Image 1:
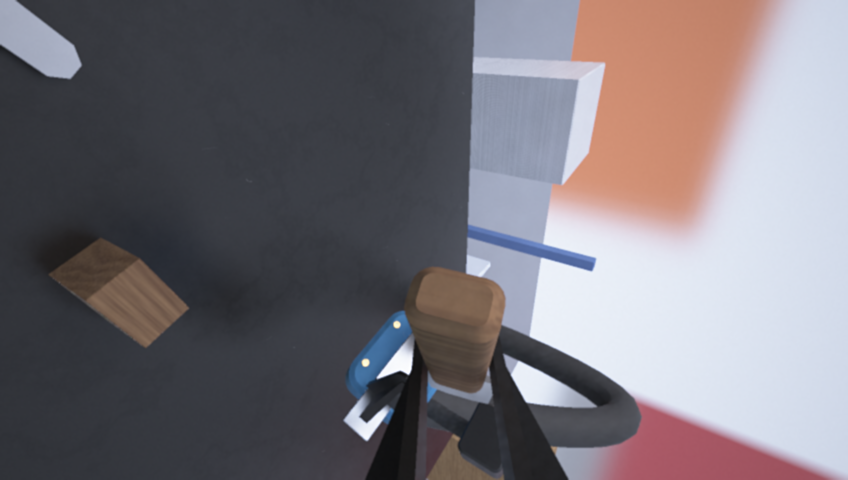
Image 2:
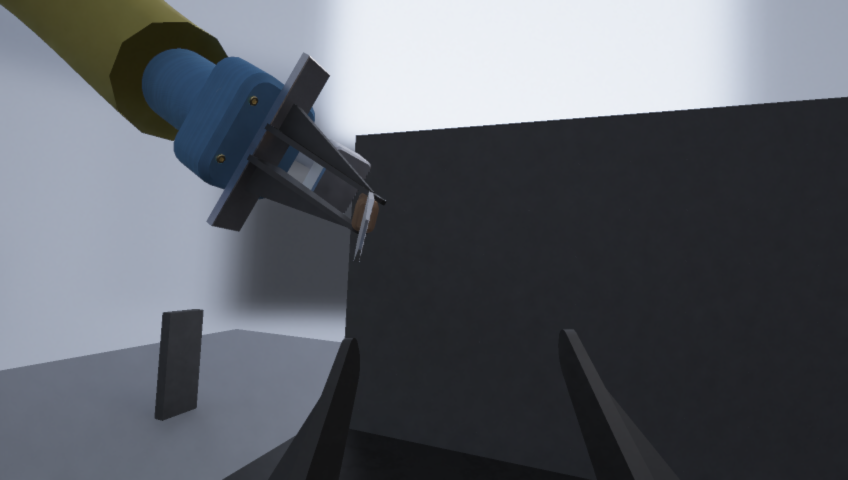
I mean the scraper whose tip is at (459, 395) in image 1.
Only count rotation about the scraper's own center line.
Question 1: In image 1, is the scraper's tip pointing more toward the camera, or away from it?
Away

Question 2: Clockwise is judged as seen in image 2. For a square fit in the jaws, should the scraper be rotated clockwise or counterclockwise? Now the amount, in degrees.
Clockwise, 17.4°

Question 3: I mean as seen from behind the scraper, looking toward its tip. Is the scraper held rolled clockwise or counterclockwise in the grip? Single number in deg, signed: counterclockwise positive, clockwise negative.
-17.4
